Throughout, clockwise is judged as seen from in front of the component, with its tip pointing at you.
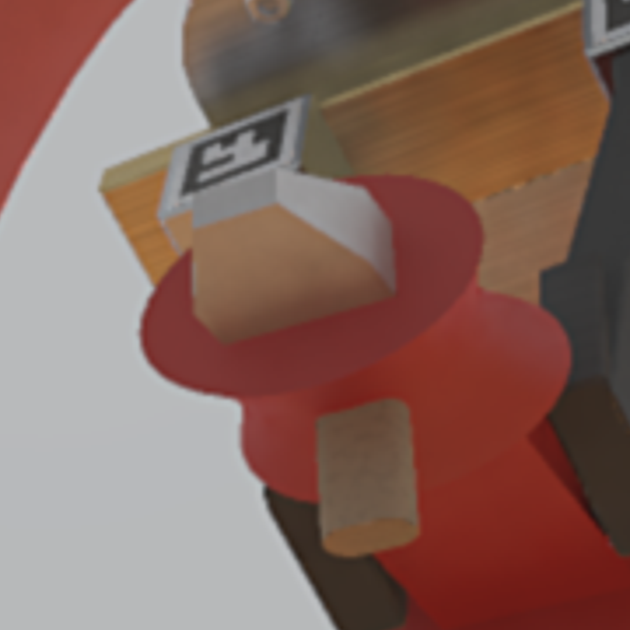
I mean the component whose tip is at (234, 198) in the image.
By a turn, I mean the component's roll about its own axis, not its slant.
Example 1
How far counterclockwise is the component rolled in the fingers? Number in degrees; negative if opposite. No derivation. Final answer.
-5
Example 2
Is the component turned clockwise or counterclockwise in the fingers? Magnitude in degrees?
Clockwise, 5°
